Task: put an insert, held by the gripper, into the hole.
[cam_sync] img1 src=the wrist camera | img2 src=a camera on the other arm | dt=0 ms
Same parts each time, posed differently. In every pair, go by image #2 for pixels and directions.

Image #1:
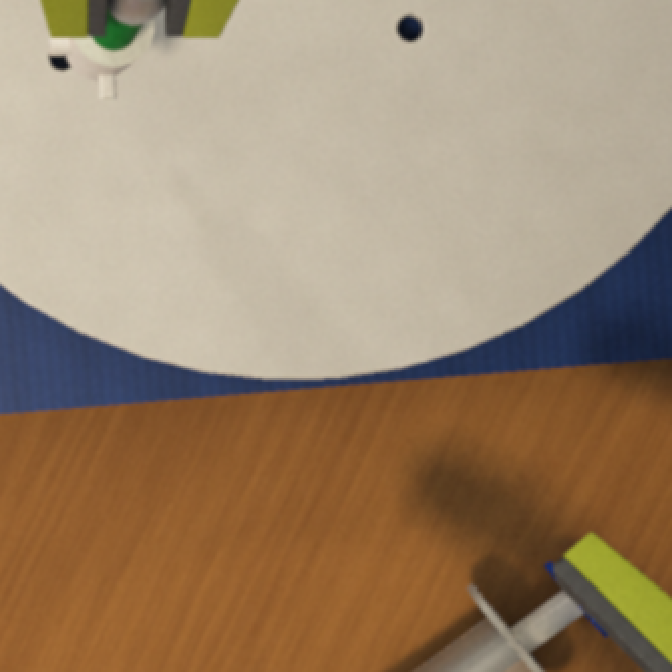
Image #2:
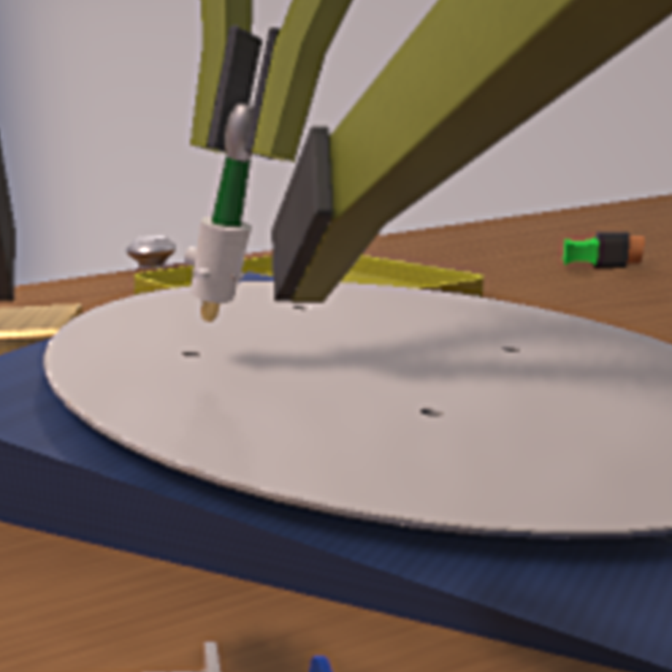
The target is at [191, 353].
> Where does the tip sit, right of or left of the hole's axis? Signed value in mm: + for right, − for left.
+3.6

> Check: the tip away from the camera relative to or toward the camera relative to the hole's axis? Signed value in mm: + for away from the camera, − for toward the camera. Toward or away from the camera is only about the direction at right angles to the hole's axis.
-4.6

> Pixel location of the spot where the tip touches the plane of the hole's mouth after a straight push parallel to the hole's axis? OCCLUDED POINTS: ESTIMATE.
[204, 359]

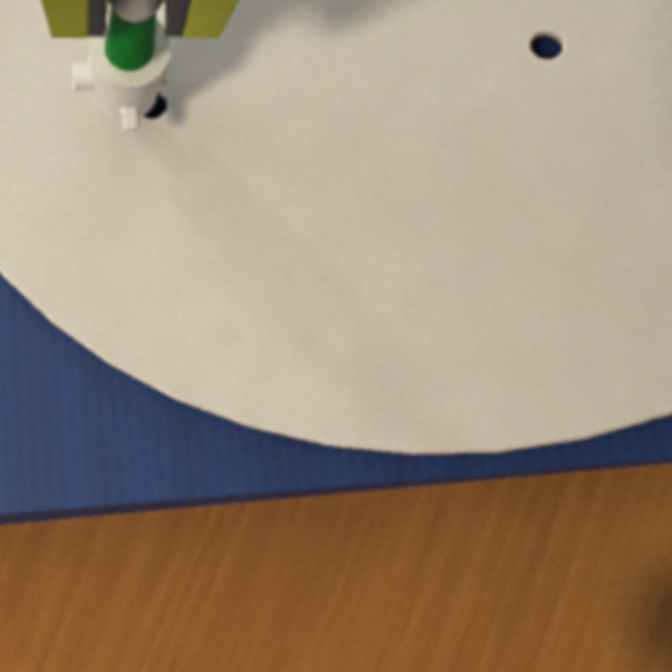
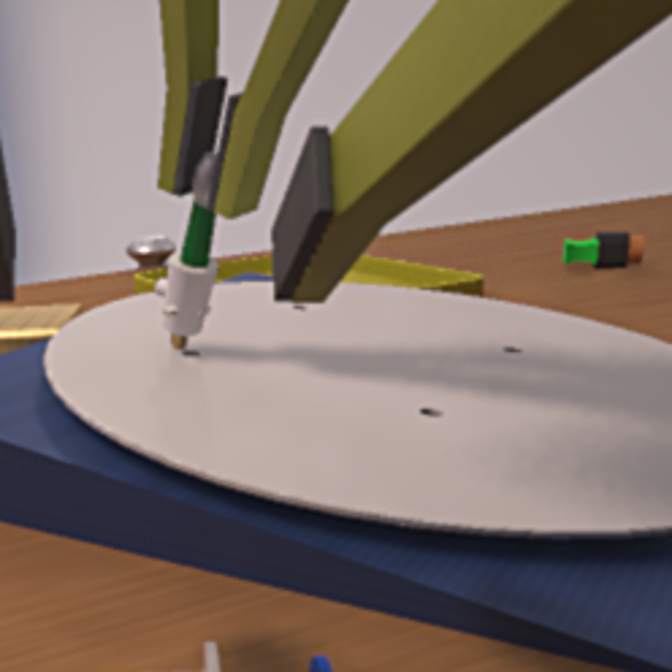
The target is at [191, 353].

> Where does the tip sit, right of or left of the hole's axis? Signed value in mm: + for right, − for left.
-4.0

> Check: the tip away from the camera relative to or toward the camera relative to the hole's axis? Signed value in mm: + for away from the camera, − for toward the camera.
+3.6

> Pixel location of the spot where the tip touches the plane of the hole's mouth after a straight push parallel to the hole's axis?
[177, 348]

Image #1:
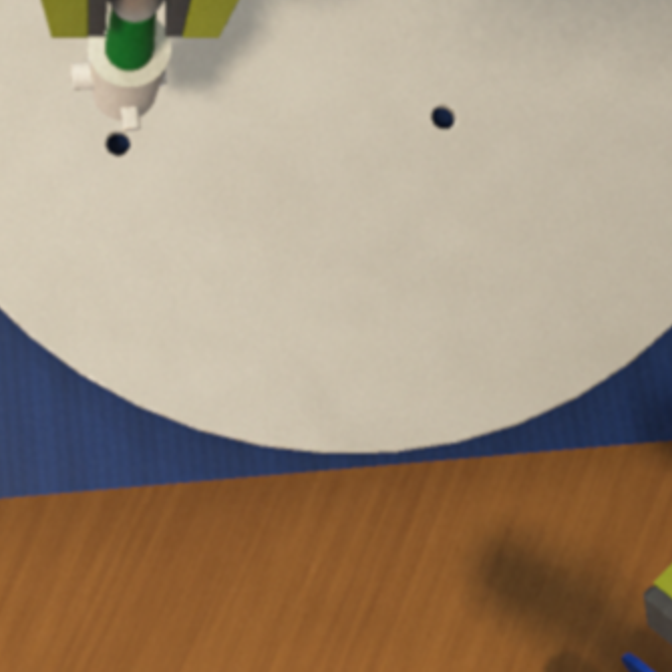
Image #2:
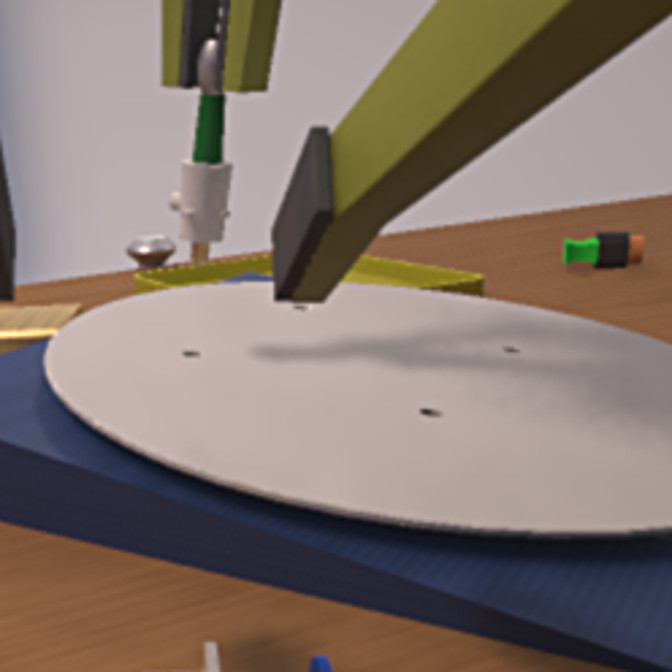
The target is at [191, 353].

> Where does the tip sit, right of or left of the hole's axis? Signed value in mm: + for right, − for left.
0.0

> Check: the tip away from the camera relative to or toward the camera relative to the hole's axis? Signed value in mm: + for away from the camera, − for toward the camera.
0.0

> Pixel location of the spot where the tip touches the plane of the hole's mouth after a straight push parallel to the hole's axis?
[191, 353]

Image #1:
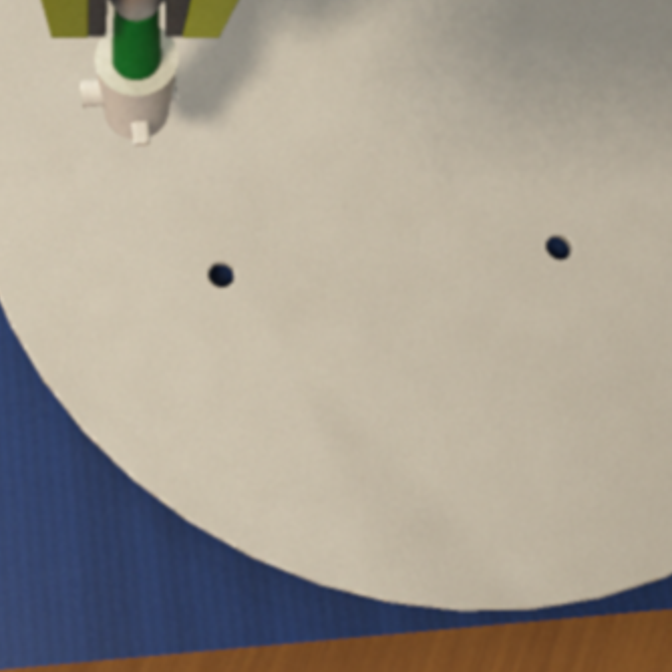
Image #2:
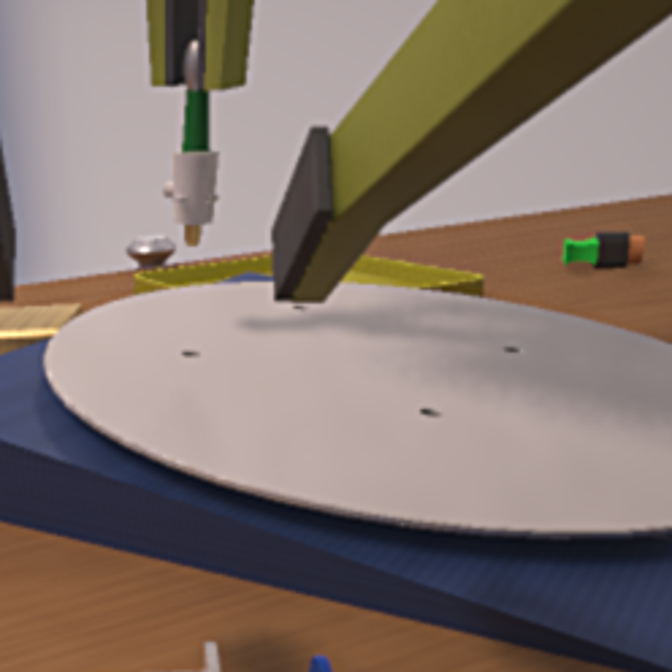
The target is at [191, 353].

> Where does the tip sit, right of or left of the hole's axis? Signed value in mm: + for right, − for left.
-2.3

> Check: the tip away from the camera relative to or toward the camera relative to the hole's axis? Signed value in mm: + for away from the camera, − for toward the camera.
+27.4

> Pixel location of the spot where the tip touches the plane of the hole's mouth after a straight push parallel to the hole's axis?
[185, 326]

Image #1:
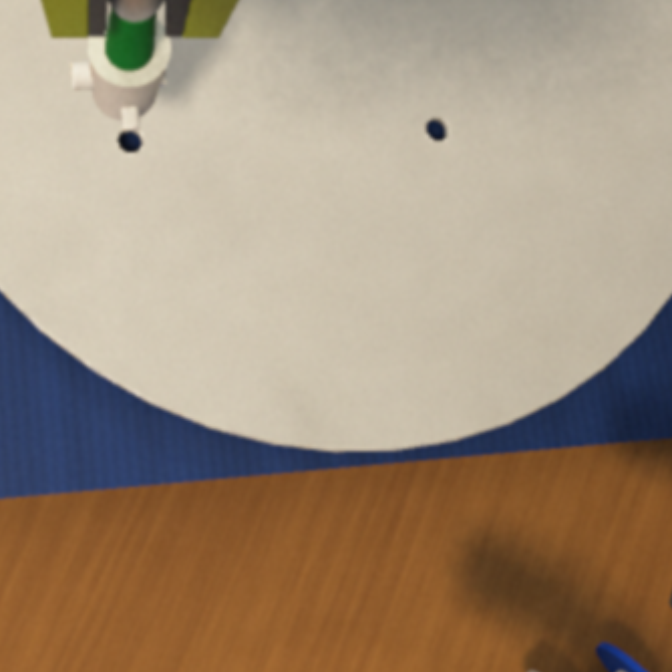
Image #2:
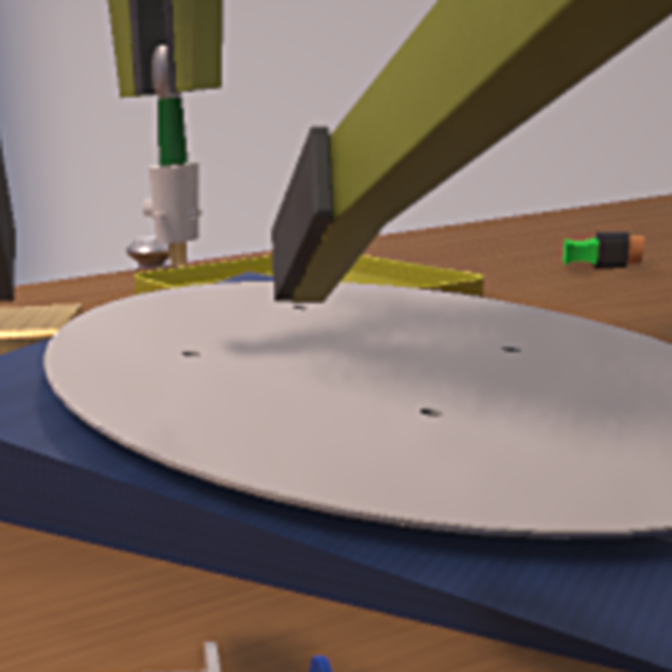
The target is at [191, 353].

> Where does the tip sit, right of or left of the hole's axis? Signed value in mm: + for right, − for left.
-5.3

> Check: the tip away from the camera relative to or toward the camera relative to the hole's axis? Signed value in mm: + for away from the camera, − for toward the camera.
+2.6

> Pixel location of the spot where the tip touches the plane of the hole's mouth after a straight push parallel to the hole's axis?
[172, 349]

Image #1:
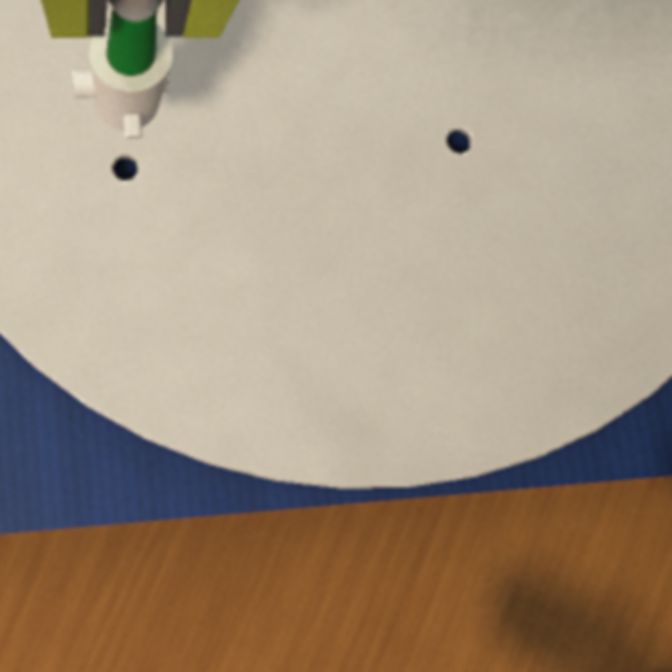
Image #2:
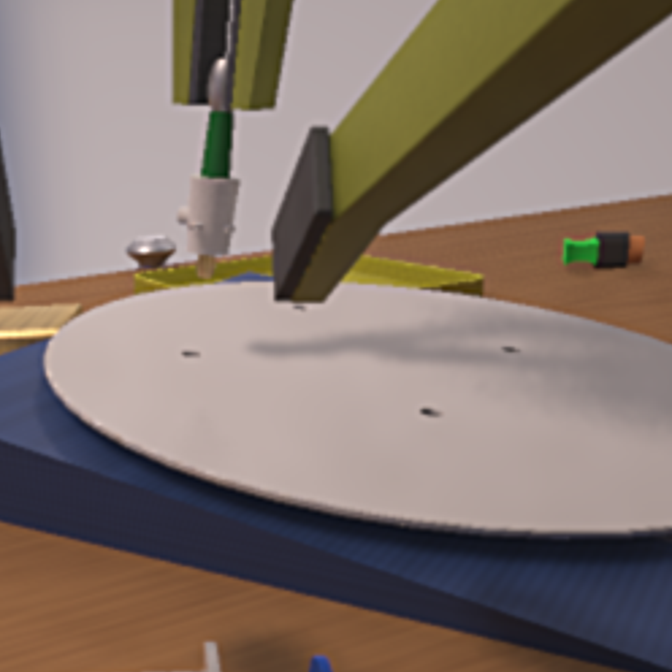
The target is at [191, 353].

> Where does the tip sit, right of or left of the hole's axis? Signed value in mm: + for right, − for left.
+1.8

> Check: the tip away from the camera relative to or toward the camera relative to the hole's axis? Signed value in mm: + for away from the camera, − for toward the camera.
+3.8

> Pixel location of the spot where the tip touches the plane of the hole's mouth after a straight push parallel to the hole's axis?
[198, 350]
